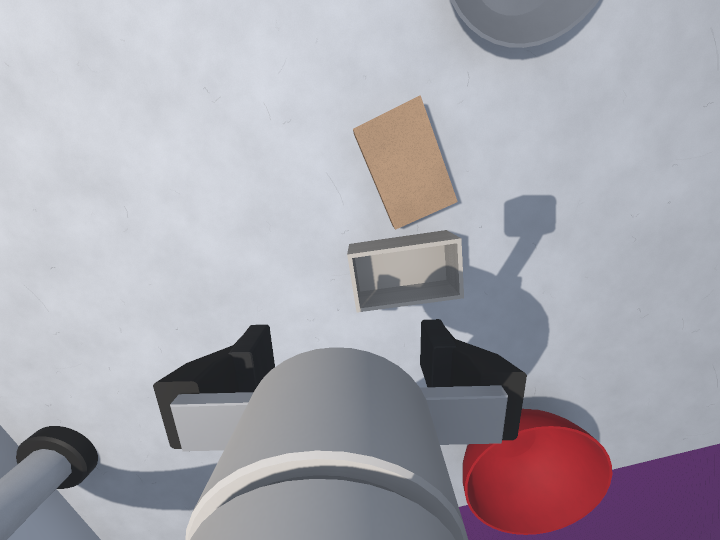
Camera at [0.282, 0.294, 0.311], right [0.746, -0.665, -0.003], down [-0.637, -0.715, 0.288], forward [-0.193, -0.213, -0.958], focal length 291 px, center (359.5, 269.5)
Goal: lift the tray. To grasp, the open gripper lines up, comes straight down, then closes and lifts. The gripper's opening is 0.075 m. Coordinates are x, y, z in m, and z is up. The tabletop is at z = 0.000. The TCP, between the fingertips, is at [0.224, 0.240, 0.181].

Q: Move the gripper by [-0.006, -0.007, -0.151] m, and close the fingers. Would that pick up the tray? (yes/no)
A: yes

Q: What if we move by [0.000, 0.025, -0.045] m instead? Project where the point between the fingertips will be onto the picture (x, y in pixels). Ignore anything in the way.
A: [322, 281]

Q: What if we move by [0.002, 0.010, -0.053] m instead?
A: [342, 291]

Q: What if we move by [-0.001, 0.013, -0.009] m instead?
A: [328, 322]

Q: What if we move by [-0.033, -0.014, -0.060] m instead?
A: [330, 340]

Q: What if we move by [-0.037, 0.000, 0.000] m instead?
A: [294, 386]

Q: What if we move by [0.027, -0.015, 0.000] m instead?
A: [406, 334]

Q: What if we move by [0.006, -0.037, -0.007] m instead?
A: [400, 376]

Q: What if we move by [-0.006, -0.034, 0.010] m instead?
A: [382, 407]
